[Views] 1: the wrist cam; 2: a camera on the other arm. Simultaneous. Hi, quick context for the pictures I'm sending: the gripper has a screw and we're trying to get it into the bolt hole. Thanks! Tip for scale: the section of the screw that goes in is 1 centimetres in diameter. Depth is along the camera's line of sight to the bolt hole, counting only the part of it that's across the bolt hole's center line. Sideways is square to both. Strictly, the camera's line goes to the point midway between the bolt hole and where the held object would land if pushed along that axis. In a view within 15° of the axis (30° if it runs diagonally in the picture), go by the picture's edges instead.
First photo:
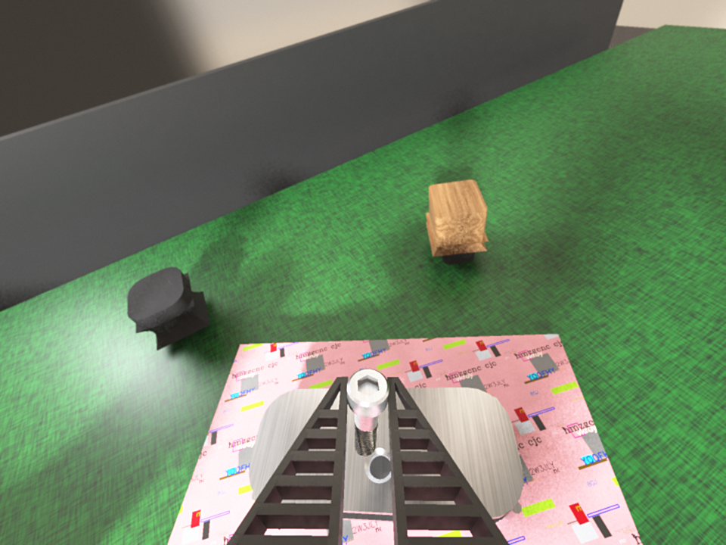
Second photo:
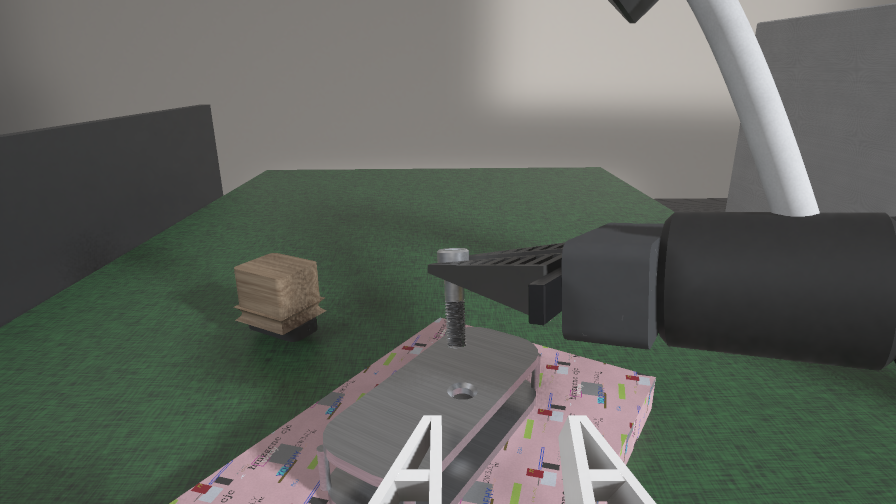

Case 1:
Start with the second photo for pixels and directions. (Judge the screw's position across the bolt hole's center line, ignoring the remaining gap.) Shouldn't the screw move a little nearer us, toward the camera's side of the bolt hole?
No

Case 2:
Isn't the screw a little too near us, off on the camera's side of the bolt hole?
Yes

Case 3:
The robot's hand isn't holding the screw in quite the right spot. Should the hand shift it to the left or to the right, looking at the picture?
It should shift it to the right.

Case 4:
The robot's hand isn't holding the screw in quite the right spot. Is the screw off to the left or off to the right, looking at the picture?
It's off to the left.

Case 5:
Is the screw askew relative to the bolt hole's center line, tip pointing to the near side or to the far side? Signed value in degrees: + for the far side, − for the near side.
-13

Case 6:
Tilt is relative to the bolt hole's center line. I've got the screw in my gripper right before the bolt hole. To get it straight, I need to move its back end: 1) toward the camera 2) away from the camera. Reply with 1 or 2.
1

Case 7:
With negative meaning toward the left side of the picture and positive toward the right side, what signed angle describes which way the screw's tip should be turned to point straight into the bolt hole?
-2°

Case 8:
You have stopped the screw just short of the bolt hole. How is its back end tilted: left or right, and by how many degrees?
Left, 2°
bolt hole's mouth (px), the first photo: (379, 465)
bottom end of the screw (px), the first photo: (365, 445)
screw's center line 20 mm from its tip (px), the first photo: (366, 423)
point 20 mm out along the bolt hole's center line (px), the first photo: (374, 454)
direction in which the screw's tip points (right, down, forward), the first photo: [-0.02, 0.78, 0.62]
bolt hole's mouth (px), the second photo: (462, 390)
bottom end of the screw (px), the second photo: (456, 345)
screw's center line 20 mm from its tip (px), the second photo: (455, 305)
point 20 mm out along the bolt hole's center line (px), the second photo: (462, 356)
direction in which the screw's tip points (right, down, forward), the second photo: [0.04, 0.99, 0.10]
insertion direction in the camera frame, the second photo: [0.01, 0.95, 0.33]
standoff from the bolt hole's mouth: 27.2 mm
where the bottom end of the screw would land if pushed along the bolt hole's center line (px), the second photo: (456, 392)
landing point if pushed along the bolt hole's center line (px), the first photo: (373, 461)

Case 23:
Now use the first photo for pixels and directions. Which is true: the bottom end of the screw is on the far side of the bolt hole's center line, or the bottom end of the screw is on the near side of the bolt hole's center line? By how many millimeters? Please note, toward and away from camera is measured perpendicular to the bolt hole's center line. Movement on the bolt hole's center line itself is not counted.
far side, 3.0 mm

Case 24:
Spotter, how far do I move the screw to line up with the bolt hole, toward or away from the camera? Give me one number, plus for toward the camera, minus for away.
+3.0 mm

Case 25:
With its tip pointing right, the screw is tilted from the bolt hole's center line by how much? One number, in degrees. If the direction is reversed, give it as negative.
-13

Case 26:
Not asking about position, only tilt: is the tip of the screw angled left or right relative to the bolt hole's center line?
left

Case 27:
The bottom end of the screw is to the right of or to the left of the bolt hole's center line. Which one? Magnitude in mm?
left, 1.9 mm

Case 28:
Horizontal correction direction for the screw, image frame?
right
